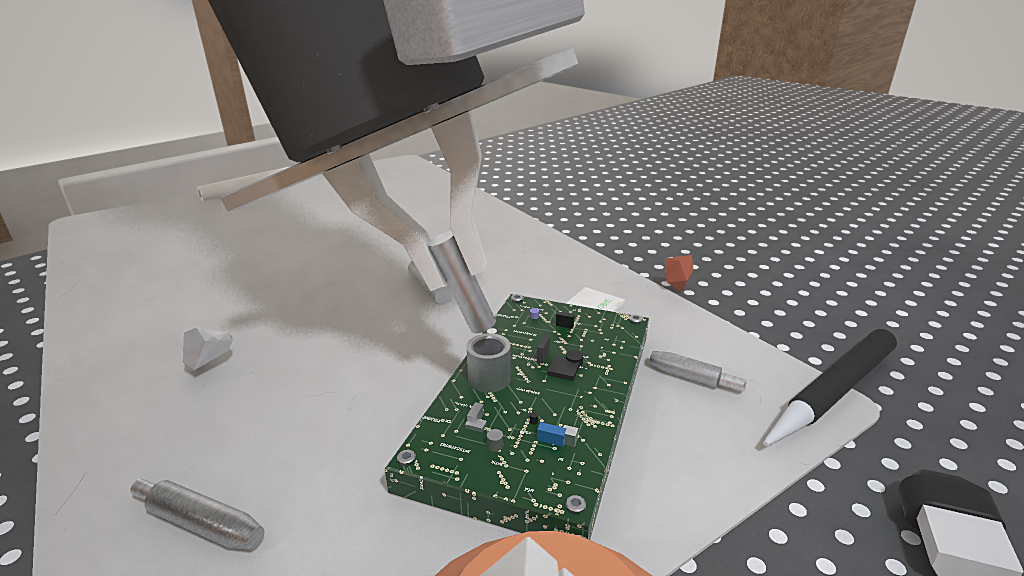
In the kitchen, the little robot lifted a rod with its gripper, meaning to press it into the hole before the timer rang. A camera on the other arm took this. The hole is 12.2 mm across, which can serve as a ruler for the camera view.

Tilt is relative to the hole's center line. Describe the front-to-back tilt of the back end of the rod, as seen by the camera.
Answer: Leaning away from the camera
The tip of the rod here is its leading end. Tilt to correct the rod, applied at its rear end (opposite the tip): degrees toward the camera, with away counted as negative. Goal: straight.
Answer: 3.8°
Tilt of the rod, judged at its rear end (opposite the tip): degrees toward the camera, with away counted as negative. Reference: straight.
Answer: -3.8°
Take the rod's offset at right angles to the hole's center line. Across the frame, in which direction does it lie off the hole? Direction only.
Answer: left
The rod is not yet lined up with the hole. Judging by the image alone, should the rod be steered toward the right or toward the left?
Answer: Toward the right
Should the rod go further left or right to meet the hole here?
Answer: right
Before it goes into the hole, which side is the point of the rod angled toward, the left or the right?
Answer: It's angled toward the right.
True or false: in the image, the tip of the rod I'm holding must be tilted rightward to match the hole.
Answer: False
